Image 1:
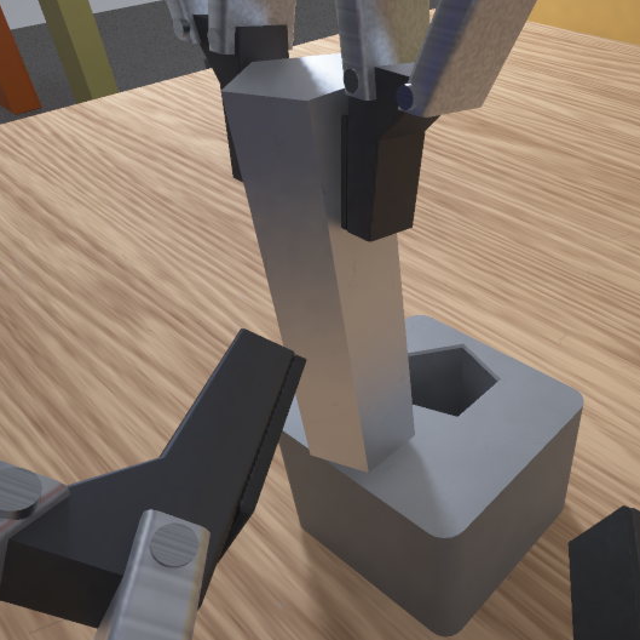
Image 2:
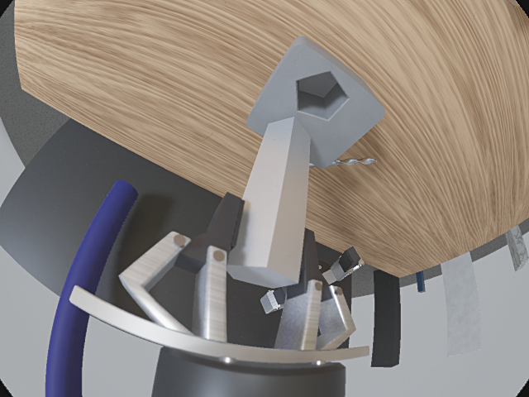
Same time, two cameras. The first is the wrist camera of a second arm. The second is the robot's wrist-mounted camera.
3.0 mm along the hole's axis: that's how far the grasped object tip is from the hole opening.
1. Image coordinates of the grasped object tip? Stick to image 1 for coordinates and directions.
(361, 433)

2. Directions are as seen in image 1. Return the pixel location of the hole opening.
(443, 377)

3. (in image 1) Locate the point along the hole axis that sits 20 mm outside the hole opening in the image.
(443, 336)

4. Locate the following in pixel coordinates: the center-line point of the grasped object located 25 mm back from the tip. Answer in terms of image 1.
(351, 378)

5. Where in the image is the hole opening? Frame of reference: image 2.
(320, 97)

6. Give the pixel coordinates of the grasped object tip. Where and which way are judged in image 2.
(287, 135)

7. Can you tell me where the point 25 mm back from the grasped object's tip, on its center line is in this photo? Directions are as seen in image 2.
(284, 153)

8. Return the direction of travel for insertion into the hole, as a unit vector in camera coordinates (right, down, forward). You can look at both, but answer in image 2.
[0.16, -0.79, 0.60]

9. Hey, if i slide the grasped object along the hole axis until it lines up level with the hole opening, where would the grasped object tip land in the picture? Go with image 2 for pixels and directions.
(288, 133)

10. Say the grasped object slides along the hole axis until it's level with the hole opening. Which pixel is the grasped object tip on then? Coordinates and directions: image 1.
(361, 439)

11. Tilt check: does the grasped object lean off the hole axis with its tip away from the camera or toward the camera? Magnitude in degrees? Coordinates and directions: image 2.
1.1 deg away

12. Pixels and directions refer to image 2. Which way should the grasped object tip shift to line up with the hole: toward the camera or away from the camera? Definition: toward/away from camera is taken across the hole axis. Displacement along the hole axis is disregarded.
toward

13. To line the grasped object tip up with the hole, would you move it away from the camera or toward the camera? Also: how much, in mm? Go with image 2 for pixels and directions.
35 mm toward

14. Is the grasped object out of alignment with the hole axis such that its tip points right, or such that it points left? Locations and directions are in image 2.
right

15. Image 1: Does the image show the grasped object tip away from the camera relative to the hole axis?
no
